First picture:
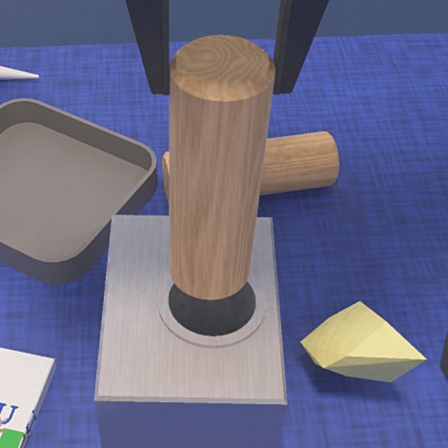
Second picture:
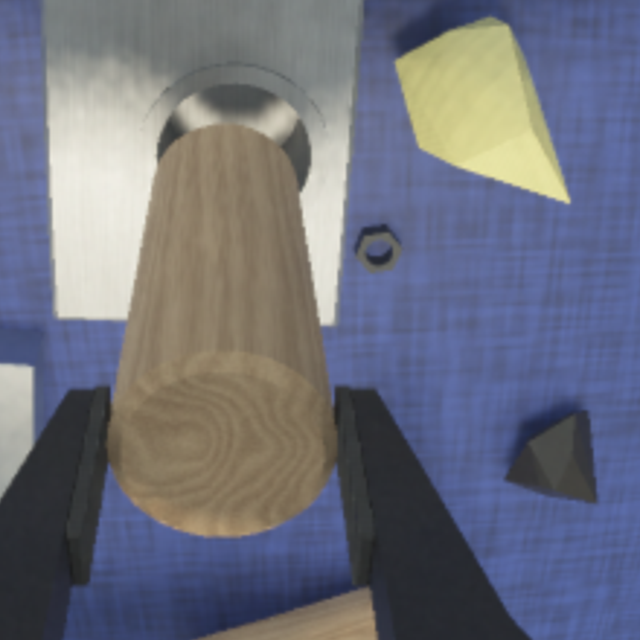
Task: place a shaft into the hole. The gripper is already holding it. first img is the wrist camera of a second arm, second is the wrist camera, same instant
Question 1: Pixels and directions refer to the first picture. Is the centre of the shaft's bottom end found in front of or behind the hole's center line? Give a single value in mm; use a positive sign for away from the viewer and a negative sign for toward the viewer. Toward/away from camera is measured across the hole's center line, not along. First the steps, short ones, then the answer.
The first picture: tip at (209, 271), hole at (212, 300)
The second picture: tip at (225, 189), hole at (233, 158)
Let g be the gap along the axis, d the offset away from the first picture's camera, and s the offset to the right in the first picture
s ≈ -1.9 mm
In the first picture it looks 11.1 mm out along the axis: 0.6 g + 0.8 d = 11.1
In the second picture it looks 6.7 mm out along the axis: 0.34 g - 0.94 d + 0.09 s = 6.7
Solving: g = 19.1 mm, d = -0.4 mm
Answer: -0.4

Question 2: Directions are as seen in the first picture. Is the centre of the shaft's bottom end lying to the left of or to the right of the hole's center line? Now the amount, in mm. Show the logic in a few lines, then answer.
Tip at (209, 271), hole at (212, 300)
Gap along the axis ≈ 18.9 mm
Pushed straight in, it lands at (207, 300)
Its miss has a component of 4.7 px to the left
Scale that way ≈ 2.45 px/mm
Offset = 4.7 / 2.45 = 1.9 mm
Answer: 1.9 mm left

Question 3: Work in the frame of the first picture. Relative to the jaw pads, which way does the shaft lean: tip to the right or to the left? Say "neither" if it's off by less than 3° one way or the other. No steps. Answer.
neither
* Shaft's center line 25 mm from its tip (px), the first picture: (211, 227)
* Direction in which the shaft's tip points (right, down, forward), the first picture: [0.00, 0.62, 0.78]
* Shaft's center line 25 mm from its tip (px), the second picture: (224, 237)
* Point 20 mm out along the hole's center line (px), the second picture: (234, 190)
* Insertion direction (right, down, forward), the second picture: [0.00, -0.48, 0.88]
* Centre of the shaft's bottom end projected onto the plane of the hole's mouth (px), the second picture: (225, 159)
